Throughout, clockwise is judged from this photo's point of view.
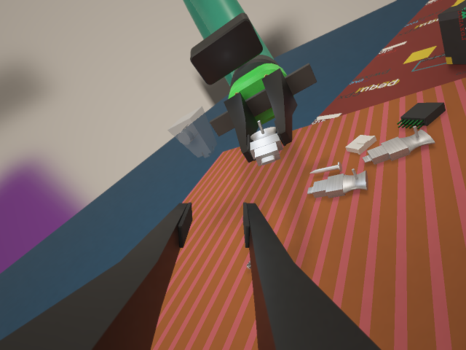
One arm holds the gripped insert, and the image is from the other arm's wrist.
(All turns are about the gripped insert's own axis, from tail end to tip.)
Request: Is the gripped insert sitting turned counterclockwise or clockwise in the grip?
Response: clockwise
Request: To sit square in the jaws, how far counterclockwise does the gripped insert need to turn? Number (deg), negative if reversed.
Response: +9
